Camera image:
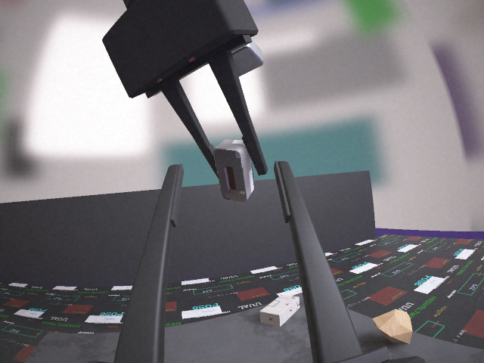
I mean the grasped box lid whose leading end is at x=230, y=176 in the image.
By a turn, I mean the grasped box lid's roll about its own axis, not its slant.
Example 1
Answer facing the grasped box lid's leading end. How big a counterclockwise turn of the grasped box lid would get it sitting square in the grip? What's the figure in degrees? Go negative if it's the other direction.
+19
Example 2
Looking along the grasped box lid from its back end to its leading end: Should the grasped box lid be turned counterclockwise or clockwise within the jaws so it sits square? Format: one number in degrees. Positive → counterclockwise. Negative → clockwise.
-19
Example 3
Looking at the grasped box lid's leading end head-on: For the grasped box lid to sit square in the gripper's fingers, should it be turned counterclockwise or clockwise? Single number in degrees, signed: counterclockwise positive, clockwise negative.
+19
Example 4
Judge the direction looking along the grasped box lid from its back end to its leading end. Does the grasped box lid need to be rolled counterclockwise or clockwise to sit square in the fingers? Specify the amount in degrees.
Clockwise, 19°
